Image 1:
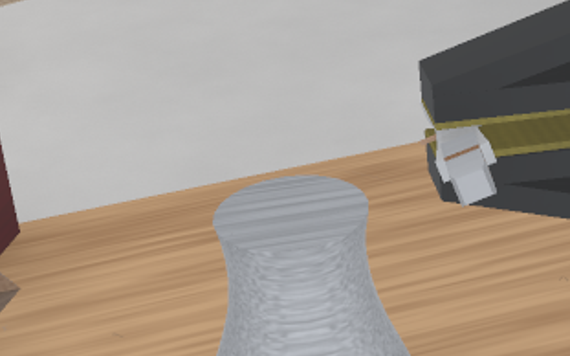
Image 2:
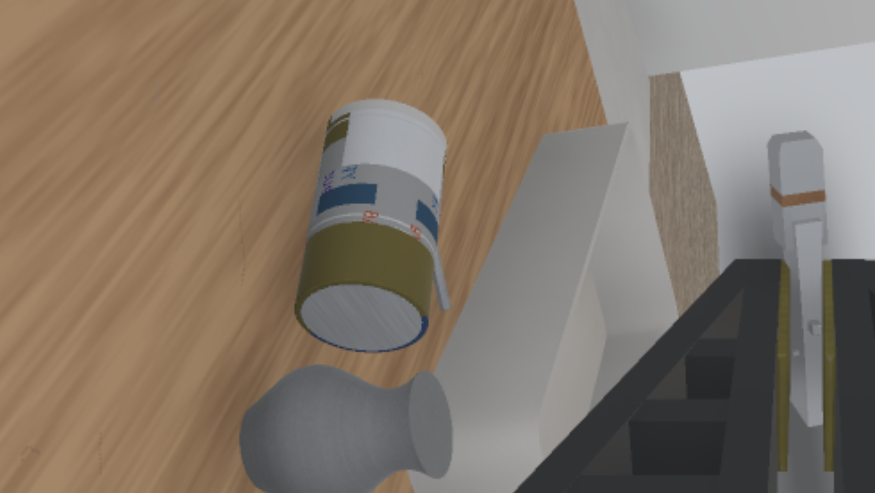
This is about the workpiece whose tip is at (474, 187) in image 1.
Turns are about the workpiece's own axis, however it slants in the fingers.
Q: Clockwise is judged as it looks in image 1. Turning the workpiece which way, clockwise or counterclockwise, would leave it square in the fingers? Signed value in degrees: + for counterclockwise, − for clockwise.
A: -16.8
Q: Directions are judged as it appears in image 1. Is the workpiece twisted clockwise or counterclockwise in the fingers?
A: Counterclockwise
